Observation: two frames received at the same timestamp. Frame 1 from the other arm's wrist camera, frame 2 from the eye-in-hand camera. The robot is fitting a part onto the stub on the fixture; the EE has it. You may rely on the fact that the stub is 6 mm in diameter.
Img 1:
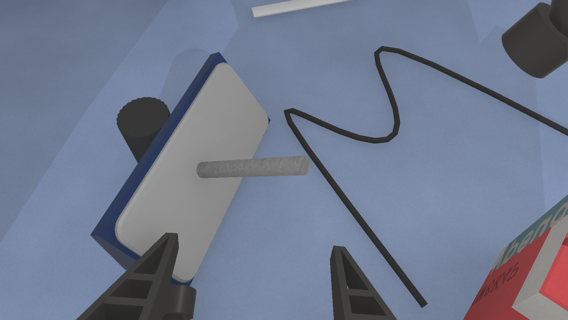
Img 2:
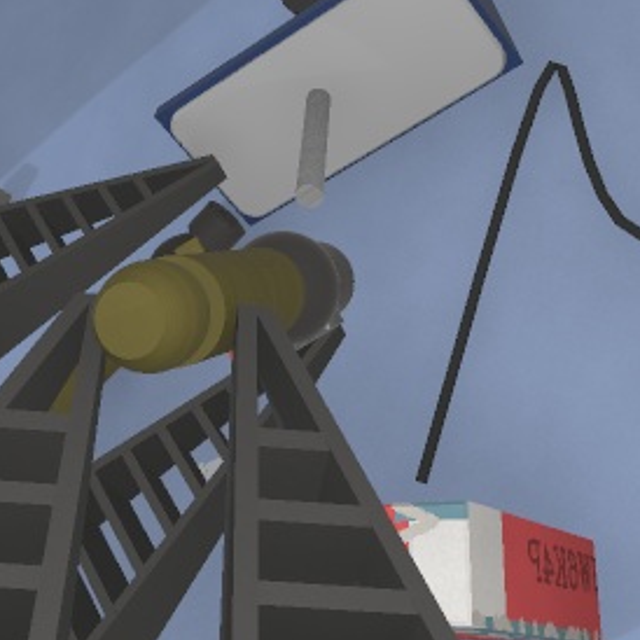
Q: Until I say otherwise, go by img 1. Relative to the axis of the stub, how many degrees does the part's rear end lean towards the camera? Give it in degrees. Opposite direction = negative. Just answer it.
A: 20
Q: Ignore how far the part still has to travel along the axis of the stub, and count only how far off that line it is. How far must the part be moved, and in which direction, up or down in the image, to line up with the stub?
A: 22 mm down
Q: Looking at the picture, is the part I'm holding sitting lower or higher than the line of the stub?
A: higher
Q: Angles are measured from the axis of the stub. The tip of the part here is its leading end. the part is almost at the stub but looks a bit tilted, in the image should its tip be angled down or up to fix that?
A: its tip should be angled up.
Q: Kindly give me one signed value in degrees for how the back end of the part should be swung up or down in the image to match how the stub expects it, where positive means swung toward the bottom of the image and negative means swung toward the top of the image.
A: +29°
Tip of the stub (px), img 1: (304, 165)
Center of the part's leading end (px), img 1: (522, 55)
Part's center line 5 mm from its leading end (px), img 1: (544, 39)
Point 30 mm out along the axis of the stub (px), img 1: (399, 161)
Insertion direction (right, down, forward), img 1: [-0.80, 0.05, 0.60]
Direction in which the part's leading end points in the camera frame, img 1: [-0.43, 0.48, 0.76]
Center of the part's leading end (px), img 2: (316, 281)
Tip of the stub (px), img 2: (309, 196)
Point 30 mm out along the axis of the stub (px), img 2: (301, 279)
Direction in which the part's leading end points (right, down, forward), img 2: [0.31, 0.12, 0.94]
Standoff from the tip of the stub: 59 mm
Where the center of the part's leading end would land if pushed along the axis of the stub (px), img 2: (329, 109)
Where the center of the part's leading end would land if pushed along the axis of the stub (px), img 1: (298, 94)
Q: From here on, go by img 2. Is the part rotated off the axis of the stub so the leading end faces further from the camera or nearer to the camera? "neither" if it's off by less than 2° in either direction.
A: Further
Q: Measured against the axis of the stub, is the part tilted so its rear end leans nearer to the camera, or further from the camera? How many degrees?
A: 32° nearer
